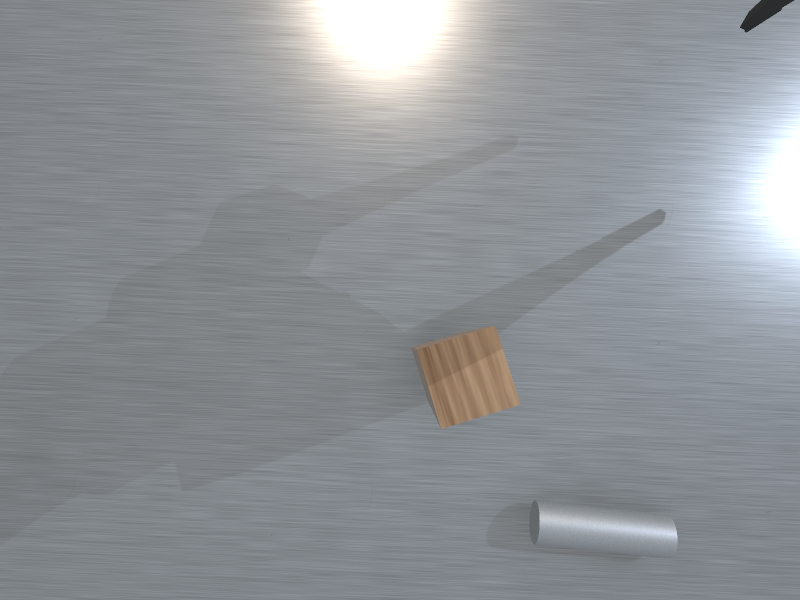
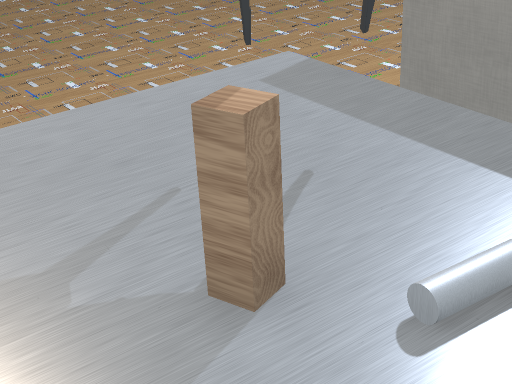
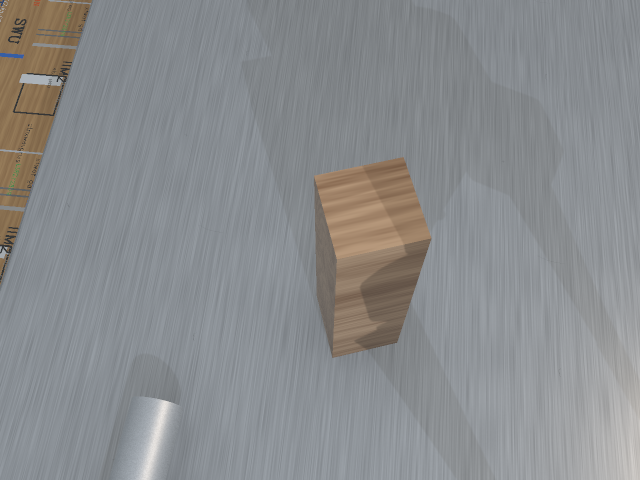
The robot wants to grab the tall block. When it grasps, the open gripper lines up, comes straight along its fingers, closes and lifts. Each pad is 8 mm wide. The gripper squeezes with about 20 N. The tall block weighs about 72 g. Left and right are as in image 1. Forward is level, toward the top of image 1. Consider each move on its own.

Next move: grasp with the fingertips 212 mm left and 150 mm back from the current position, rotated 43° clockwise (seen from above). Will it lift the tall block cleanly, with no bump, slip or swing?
No.

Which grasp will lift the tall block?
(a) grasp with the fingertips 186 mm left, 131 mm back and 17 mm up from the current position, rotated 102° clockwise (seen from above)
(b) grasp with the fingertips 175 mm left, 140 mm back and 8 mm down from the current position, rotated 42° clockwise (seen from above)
(b)

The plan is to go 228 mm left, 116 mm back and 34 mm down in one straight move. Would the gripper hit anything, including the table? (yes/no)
yes

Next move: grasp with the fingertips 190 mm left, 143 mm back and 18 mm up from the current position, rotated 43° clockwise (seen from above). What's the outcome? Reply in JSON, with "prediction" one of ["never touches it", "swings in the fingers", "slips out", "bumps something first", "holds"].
{"prediction": "holds"}

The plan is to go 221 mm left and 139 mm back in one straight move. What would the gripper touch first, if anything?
The tall block

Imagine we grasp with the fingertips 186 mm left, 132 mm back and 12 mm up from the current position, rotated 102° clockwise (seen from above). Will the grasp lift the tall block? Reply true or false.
false

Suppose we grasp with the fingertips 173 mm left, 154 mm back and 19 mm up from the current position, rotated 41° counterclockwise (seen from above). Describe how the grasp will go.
It's held firmly, and lifts cleanly.

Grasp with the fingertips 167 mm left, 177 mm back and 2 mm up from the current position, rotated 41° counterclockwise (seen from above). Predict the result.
The fingers miss it, and close on air.

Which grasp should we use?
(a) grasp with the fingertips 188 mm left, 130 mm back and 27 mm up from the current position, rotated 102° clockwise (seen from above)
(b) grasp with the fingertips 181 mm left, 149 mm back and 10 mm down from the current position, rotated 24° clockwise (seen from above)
(b)

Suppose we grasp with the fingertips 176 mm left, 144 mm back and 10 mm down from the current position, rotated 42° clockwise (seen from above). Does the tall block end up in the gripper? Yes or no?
Yes

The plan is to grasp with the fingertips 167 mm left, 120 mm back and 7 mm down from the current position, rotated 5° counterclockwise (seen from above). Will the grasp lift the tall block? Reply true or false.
false
